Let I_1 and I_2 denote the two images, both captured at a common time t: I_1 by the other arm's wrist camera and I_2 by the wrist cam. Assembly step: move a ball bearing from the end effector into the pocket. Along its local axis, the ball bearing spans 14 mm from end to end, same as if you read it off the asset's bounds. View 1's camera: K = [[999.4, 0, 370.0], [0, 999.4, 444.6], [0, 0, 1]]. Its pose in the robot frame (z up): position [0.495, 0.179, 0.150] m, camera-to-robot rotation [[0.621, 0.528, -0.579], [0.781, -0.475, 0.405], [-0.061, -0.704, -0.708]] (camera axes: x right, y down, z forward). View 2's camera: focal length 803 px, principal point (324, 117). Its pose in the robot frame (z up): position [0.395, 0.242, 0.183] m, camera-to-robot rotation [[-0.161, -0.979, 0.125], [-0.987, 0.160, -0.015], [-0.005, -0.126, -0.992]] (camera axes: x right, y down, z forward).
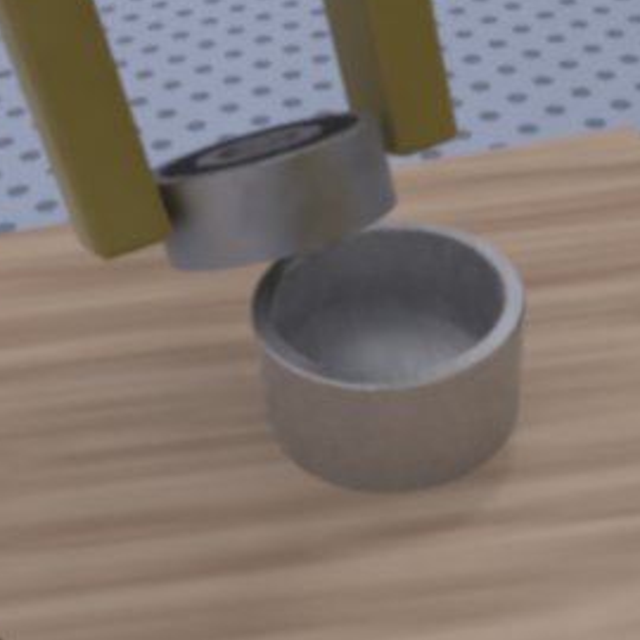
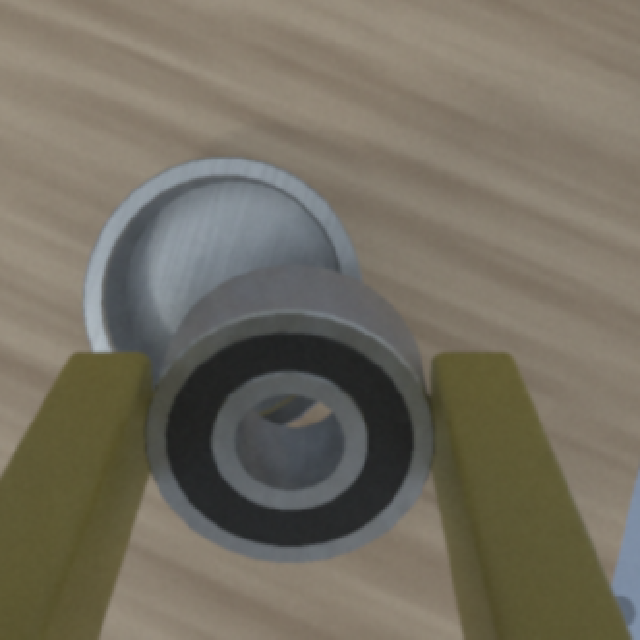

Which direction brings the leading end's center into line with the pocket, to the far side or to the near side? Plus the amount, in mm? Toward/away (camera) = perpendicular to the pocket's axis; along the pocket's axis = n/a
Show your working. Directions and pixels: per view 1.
Leading end at (282, 228), pocket at (386, 295)
Gap along the axis ≈ 11.3 mm
Pushed straight in, it lands at (290, 285)
Its miss has a component of 19.7 px to the far side
Scale that way ≈ 3.49 px/mm
Offset = 19.7 / 3.49 = 5.6 mm
Answer: 5.6 mm to the near side

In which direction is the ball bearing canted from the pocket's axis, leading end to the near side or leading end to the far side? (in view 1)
Near side

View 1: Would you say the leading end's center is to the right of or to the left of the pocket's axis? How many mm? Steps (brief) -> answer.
Leading end at (282, 228), pocket at (386, 295)
Gap along the axis ≈ 11.3 mm
Pushed straight in, it lands at (290, 285)
Its miss has a component of 94.1 px left
Scale that way ≈ 5.85 px/mm
Offset = 94.1 / 5.85 = 16.1 mm
Answer: 16.1 mm left
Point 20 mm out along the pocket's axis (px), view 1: (380, 190)
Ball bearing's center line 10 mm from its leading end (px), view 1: (265, 168)
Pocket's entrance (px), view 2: (222, 296)
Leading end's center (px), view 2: (293, 384)
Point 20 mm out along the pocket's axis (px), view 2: (203, 309)
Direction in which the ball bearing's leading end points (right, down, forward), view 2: [0.00, -0.25, 0.97]
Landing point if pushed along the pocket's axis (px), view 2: (296, 370)
